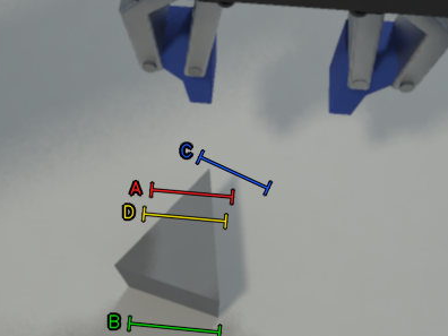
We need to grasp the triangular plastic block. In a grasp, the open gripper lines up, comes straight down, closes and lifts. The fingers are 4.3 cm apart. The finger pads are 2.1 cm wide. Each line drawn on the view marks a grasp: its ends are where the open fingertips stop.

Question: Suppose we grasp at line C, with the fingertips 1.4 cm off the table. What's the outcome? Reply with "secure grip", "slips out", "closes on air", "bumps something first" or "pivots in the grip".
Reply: closes on air
